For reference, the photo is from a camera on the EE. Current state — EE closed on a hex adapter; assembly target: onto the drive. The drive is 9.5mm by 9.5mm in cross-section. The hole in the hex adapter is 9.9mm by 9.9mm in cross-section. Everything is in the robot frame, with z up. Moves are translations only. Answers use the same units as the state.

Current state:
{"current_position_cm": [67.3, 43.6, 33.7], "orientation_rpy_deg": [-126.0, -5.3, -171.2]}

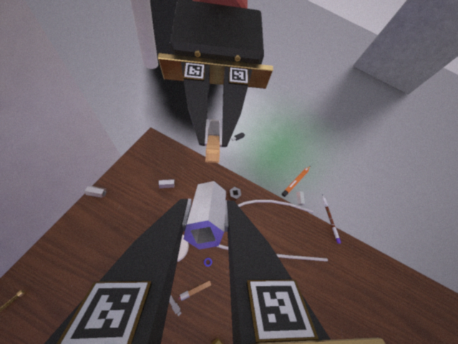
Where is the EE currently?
[67.3, 43.6, 33.7]
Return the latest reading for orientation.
[-126.0, -5.3, -171.2]
